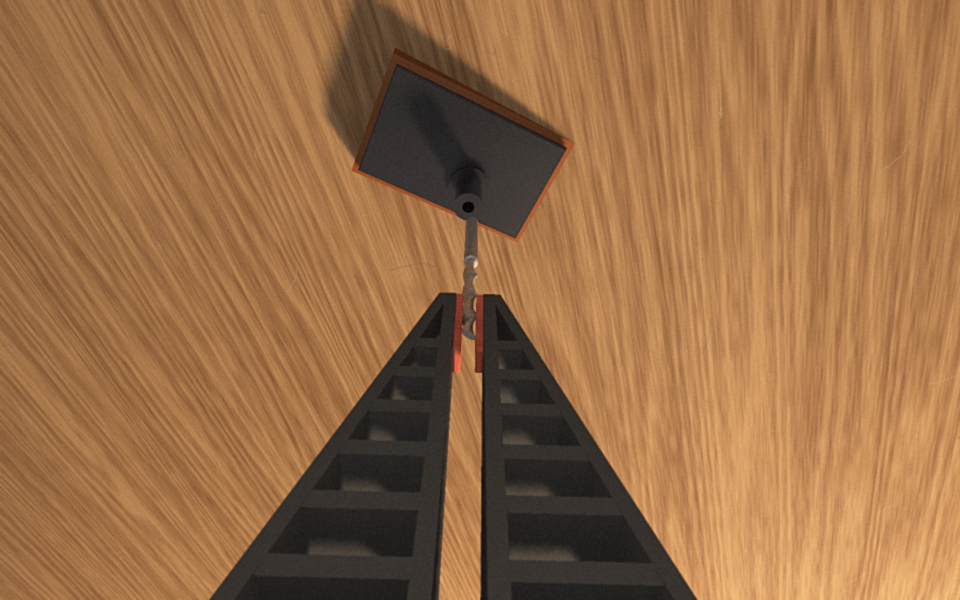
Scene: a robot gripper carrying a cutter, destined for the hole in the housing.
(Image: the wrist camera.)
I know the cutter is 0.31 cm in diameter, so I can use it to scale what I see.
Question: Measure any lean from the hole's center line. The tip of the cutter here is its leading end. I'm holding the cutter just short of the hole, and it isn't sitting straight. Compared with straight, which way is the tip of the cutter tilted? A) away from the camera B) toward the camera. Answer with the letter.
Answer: A
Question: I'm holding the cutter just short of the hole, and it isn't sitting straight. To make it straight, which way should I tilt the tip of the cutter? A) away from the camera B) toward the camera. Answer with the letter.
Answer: B
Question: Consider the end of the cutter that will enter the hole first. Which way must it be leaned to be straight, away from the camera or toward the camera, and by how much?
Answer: Toward the camera, 3°
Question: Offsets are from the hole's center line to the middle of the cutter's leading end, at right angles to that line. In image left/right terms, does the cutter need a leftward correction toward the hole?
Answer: Yes
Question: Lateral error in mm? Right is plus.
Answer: 1.1 mm
